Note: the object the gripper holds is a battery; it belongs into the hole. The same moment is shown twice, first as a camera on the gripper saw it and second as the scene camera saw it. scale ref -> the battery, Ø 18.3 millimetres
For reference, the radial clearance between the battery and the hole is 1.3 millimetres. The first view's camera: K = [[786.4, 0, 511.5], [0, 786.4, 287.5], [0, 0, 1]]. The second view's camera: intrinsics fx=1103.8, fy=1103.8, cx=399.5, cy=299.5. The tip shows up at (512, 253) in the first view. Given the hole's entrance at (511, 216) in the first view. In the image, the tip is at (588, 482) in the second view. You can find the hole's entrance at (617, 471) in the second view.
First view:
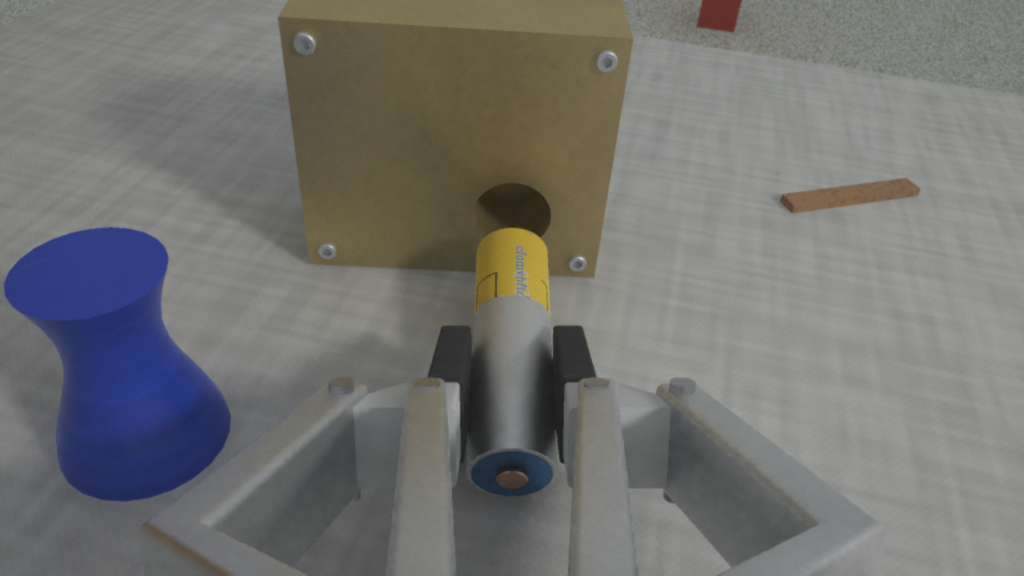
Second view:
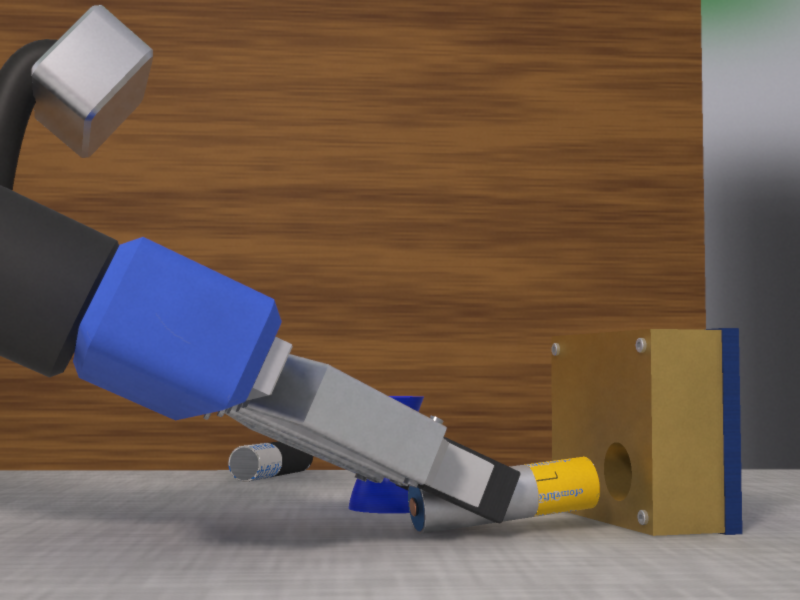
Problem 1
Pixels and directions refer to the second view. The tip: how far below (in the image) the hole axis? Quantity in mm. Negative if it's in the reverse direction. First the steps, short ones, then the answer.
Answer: Tip at (588, 482), hole at (617, 471)
Gap along the axis ≈ 11.8 mm
Pushed straight in, it lands at (618, 481)
Its miss has a component of 9.9 px down in the image
Scale that way ≈ 2.82 px/mm
Offset = 9.9 / 2.82 = 3.5 mm
Final answer: 3.5

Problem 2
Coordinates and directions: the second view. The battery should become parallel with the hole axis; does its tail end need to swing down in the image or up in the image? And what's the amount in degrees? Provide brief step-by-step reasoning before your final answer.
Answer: Tip at (588, 482)
50 mm back along its center line: (457, 500)
If it were straight, that would be at (456, 485)
The difference has a component of 15.1 px down in the image
At about 2.96 px/mm, that's 15.1 / 2.96 = 5.1 mm
Its tail end leans asin(5.1 / 50) = 6° that way, so its tip points up in the image
Final answer: 6° up
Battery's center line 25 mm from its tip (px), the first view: (512, 325)
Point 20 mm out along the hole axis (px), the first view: (511, 262)
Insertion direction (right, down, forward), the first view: [0.00, -0.64, 0.77]
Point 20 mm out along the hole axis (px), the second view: (566, 472)
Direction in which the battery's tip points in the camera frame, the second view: [0.95, -0.08, 0.30]
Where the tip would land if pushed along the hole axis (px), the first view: (512, 227)
